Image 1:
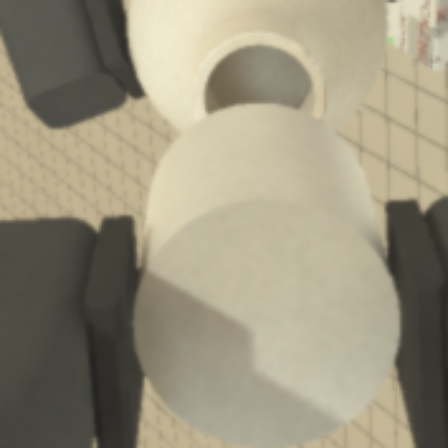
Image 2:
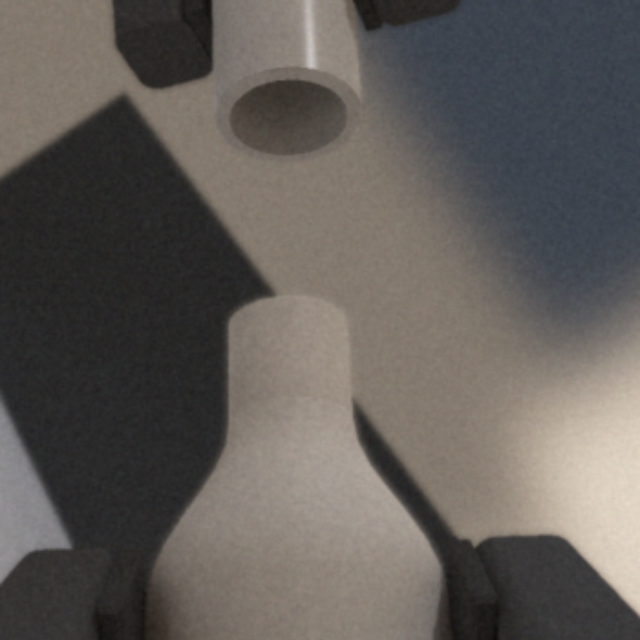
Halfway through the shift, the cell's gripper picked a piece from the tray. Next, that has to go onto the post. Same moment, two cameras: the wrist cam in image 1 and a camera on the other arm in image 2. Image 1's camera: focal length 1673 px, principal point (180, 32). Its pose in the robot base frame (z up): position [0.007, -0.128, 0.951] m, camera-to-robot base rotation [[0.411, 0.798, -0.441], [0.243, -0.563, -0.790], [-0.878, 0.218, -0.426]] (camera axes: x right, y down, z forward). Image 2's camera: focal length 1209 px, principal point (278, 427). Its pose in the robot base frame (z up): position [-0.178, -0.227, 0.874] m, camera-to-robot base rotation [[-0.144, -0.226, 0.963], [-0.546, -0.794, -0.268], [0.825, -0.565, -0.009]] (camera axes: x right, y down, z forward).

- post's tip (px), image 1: (259, 98)
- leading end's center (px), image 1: (259, 208)
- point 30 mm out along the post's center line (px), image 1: (261, 200)
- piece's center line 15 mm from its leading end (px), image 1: (263, 280)
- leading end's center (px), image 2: (288, 119)
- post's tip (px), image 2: (288, 323)
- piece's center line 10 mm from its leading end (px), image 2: (285, 50)
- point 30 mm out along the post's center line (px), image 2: (281, 91)
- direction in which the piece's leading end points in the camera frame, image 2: [0.03, 0.92, -0.40]
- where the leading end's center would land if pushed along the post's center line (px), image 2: (295, 330)
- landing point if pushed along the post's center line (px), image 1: (257, 115)

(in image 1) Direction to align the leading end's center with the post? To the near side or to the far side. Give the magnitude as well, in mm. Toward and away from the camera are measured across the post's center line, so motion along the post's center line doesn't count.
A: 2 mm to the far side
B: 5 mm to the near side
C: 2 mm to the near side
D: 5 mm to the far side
C

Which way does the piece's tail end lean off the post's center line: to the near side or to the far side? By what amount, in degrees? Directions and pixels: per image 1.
0 degrees
